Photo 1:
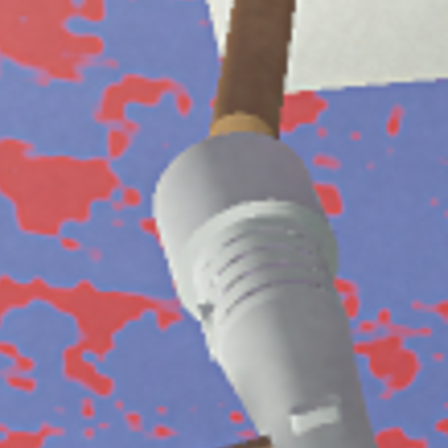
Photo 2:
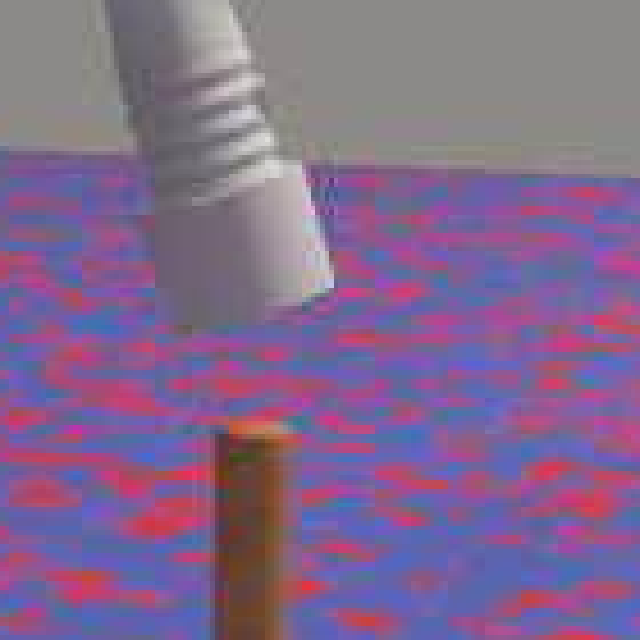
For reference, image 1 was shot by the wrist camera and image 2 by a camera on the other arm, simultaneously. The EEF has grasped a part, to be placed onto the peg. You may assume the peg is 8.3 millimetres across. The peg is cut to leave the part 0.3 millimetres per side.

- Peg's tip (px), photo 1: (242, 142)
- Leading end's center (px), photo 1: (232, 198)
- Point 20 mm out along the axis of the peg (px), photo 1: (226, 247)
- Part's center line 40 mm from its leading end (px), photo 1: (319, 436)
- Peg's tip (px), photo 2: (254, 428)
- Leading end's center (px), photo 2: (252, 309)
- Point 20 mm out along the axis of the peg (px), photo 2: (258, 243)
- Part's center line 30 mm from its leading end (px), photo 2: (171, 27)
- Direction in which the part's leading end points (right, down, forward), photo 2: [0.29, 0.91, 0.29]
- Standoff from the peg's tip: 13 mm
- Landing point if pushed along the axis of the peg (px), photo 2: (250, 431)
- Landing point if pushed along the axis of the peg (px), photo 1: (243, 130)
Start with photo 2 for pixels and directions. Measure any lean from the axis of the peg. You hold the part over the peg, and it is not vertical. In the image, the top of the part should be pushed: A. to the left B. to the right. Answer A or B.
B
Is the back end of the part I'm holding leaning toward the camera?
No.
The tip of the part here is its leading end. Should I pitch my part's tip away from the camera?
Yes.
